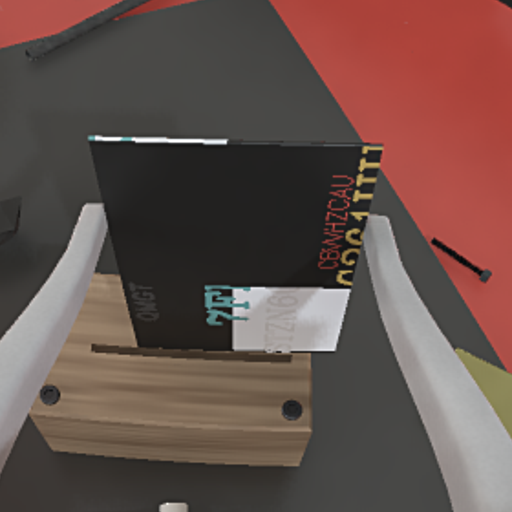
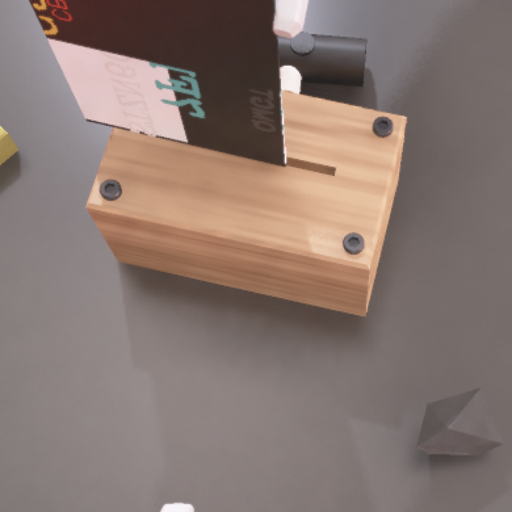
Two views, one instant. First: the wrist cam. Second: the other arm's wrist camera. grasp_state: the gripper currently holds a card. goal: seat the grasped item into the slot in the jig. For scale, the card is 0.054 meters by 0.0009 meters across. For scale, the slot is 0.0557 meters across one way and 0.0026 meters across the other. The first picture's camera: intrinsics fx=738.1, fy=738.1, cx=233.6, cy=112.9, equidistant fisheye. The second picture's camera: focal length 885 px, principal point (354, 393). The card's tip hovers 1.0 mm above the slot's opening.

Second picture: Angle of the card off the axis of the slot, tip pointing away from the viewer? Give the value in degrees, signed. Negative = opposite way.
2
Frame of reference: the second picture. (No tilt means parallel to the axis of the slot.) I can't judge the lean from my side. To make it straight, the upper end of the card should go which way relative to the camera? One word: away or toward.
away
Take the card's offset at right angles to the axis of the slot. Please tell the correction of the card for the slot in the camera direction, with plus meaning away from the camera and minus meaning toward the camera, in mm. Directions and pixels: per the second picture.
-4 mm
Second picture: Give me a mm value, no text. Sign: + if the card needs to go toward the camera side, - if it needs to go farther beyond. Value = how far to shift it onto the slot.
4
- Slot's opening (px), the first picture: (191, 354)
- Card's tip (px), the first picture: (235, 350)
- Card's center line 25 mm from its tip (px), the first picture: (235, 306)
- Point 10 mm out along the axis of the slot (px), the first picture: (190, 339)
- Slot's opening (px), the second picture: (233, 149)
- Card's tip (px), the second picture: (186, 143)
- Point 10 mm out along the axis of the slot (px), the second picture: (228, 128)
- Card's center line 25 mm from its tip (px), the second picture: (171, 89)
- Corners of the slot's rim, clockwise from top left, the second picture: (133, 123), (336, 167), (334, 176), (130, 131)
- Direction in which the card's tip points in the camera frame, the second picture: [-0.04, 0.23, 0.97]
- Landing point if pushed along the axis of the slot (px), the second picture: (187, 144)
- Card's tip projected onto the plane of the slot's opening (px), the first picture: (235, 351)
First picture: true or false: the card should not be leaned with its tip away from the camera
false
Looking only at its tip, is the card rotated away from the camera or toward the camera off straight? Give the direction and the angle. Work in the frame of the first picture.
Toward the camera, 2°
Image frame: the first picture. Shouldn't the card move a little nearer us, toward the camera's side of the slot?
Yes
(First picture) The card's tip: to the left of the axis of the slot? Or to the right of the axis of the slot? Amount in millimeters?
Right, 12 mm
